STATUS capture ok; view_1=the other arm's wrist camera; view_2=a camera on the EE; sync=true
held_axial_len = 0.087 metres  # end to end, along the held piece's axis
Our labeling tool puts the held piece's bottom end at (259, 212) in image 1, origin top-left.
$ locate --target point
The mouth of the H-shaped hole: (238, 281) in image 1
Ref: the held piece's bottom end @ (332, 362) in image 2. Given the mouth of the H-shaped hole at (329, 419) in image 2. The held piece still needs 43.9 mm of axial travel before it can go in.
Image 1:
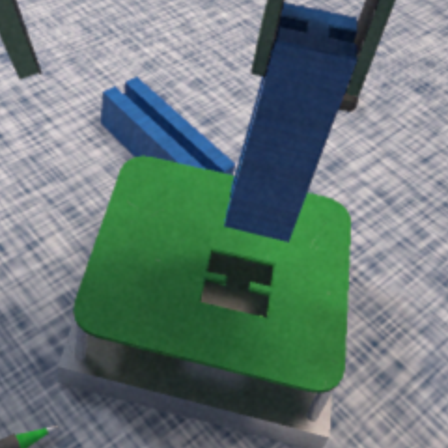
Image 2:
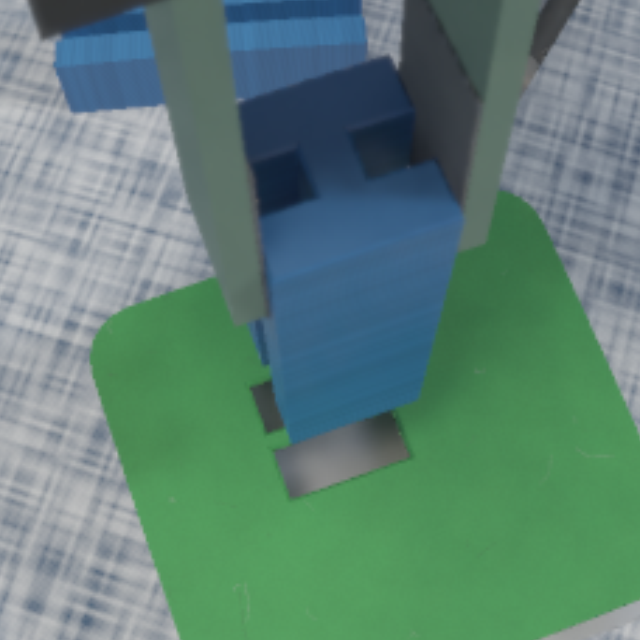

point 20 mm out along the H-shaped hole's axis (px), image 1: (247, 253)
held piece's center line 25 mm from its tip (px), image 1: (273, 167)
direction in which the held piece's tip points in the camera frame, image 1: [-0.11, 0.73, 0.67]
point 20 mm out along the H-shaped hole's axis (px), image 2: (328, 391)
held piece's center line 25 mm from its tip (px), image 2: (332, 320)
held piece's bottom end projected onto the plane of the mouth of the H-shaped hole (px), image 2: (332, 429)
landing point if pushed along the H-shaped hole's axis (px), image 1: (239, 277)
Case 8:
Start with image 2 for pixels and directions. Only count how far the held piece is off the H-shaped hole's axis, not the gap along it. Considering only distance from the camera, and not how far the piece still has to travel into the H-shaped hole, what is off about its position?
It is too close to the camera
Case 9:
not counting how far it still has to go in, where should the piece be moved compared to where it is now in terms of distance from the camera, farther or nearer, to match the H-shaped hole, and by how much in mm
farther, 2.3 mm
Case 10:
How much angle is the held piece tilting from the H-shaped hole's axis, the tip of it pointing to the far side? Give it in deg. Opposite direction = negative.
3
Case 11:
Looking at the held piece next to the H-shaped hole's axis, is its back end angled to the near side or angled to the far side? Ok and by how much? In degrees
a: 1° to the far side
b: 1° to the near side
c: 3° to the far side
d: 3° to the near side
d
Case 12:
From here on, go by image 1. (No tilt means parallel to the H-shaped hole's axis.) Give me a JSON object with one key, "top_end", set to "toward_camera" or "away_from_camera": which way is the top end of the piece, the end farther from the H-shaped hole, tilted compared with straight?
{"top_end": "away_from_camera"}
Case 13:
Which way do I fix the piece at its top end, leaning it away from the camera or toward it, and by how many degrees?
Toward the camera, 3°
